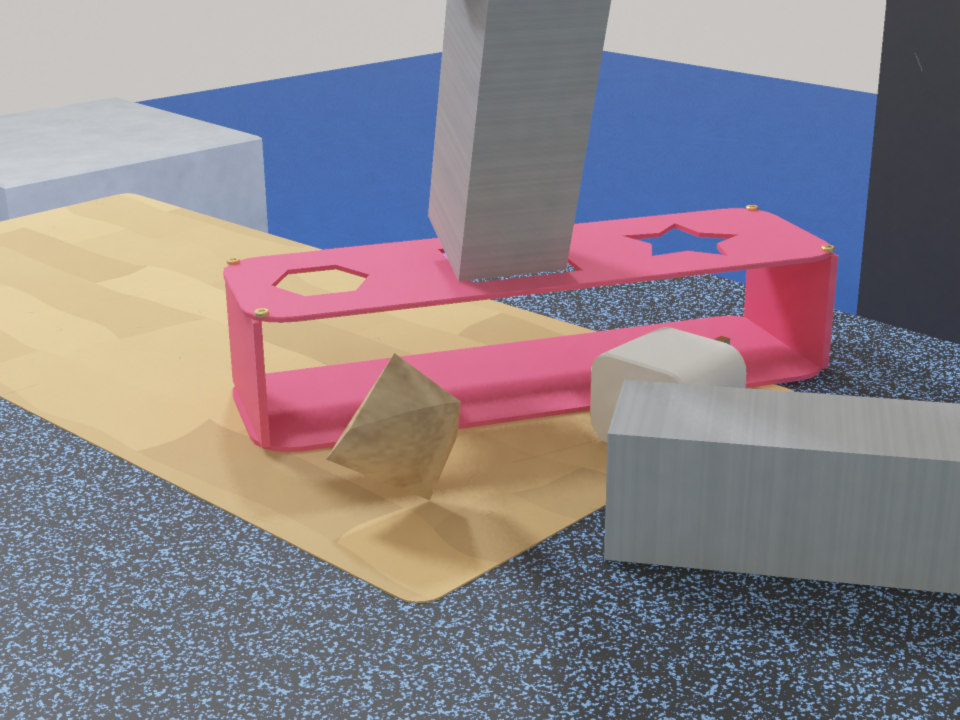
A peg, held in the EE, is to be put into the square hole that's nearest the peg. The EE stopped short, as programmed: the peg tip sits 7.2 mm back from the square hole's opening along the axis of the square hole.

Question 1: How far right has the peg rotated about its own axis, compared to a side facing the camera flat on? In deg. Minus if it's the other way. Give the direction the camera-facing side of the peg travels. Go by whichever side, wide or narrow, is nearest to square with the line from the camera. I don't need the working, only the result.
21.5
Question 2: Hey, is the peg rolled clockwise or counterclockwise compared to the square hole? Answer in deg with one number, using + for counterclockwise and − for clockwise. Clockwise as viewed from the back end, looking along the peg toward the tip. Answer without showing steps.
-0.5
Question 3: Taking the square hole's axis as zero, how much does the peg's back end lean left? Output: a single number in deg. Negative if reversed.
-6.1
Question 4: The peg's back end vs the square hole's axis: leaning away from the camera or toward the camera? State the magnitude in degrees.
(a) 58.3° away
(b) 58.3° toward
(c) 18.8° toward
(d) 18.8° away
c
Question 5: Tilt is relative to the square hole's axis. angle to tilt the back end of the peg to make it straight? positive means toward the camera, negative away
-18.8°
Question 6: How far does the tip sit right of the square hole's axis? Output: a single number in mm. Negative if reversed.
-4.7
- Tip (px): [496, 242]
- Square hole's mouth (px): [508, 259]
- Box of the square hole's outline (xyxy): [437, 238, 583, 282]
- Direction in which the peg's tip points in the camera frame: [-0.09, 0.76, 0.65]
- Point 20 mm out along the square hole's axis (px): [508, 208]
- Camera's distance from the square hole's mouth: 54.0 cm
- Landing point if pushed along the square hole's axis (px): [496, 260]
